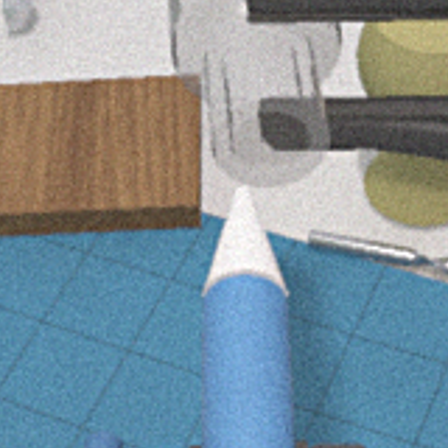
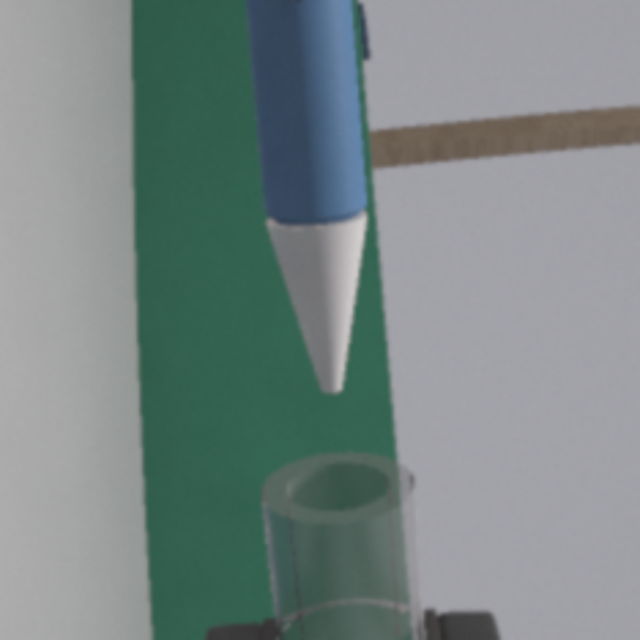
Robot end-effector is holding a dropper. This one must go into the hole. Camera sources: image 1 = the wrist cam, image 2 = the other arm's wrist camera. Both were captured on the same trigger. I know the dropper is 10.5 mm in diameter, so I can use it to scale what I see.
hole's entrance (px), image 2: [338, 486]
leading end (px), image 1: [242, 192]
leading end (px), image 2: [331, 389]
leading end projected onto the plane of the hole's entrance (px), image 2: [337, 466]
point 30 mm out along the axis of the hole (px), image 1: [293, 300]
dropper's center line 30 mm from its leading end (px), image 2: [307, 113]
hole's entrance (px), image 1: [270, 143]
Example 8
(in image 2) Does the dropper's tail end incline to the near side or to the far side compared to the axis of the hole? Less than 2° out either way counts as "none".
far side
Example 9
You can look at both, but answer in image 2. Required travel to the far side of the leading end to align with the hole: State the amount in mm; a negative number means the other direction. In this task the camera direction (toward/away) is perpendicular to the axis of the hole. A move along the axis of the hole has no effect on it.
-4.7
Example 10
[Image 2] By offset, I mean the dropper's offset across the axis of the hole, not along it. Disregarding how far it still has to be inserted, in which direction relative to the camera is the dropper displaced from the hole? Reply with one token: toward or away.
away
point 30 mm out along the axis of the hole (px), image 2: [316, 216]
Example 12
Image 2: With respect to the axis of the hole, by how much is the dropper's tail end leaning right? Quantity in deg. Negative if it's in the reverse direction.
-0.6
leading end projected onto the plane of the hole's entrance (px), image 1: [237, 147]
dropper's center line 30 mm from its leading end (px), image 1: [246, 366]
